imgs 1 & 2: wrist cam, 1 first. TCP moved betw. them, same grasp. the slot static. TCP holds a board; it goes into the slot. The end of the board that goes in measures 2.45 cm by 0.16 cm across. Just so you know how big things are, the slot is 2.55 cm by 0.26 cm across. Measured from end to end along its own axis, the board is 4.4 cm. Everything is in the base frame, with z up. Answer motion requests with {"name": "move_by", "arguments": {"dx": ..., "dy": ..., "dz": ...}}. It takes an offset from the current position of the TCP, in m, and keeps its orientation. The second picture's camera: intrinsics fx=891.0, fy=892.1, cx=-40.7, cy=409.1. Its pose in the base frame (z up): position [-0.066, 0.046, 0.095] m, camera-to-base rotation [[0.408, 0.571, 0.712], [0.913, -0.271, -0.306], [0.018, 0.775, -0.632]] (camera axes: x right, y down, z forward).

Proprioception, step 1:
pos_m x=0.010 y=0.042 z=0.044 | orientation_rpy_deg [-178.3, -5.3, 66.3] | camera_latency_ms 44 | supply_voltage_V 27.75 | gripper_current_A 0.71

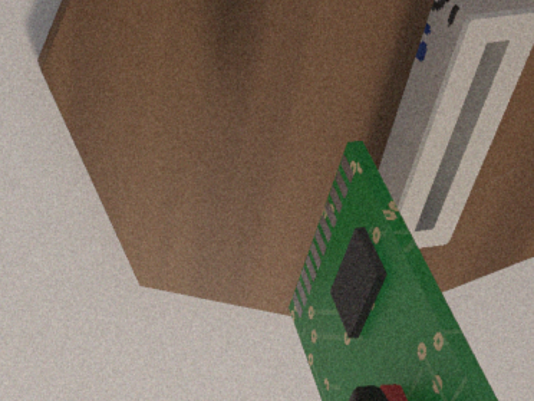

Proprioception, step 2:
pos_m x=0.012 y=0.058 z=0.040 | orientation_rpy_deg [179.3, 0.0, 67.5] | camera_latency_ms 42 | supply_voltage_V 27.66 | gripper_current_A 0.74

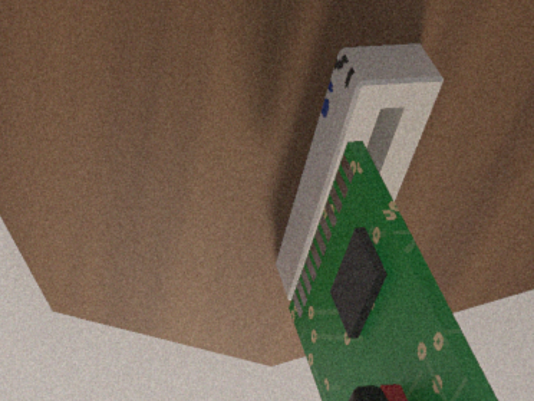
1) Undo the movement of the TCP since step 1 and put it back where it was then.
{"name": "move_by", "arguments": {"dx": -0.002, "dy": -0.016, "dz": 0.004}}
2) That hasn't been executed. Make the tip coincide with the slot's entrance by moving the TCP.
{"name": "move_by", "arguments": {"dx": 0.001, "dy": 0.005, "dz": -0.004}}
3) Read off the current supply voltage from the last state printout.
27.66 V
